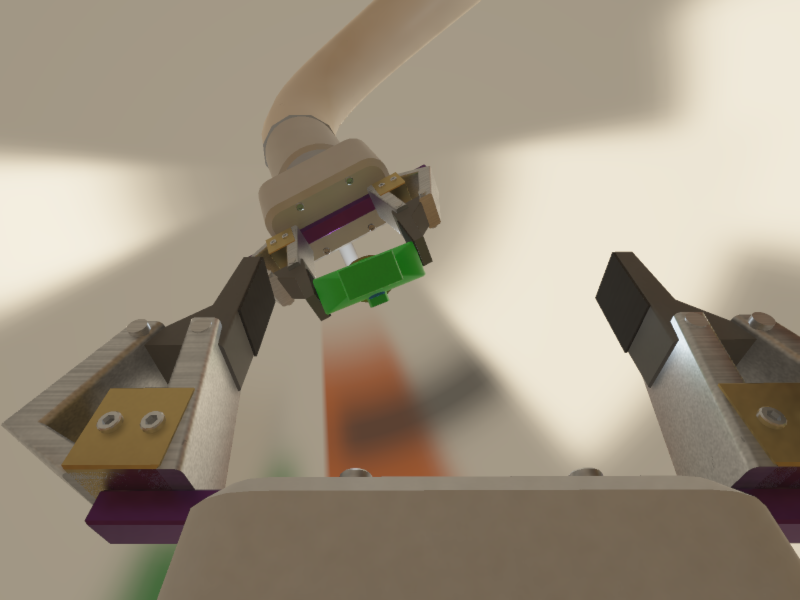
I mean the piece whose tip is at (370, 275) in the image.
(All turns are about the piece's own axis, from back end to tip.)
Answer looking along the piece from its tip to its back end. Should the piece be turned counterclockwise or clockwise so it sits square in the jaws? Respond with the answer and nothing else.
counterclockwise

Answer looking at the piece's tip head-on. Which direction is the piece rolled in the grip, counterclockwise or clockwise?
clockwise
